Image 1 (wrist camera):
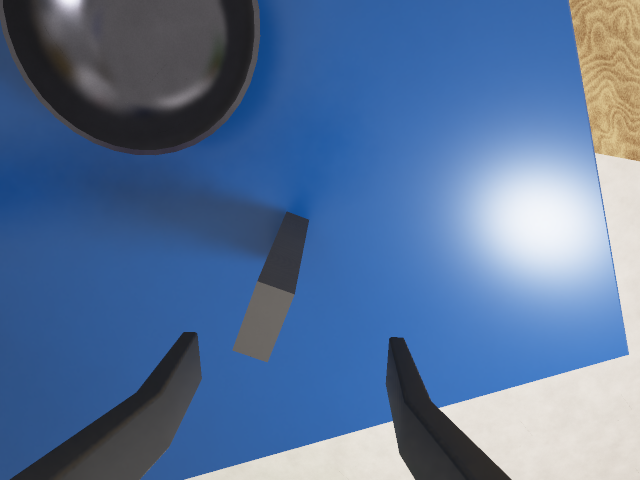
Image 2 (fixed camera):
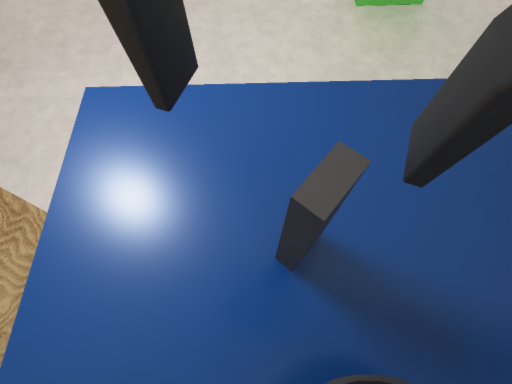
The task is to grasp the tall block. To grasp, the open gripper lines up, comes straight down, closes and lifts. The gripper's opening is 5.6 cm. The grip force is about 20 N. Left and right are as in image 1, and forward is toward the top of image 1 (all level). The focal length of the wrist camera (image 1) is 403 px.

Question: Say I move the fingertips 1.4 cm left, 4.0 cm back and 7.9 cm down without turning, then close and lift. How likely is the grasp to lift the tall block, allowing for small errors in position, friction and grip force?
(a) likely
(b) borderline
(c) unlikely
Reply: a
